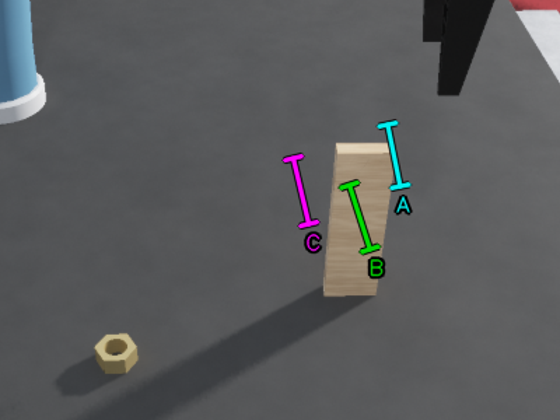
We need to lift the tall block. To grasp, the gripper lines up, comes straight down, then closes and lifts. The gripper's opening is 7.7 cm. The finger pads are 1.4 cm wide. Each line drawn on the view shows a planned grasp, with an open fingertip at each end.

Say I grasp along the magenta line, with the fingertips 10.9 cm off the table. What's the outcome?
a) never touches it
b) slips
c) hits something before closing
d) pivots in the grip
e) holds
a
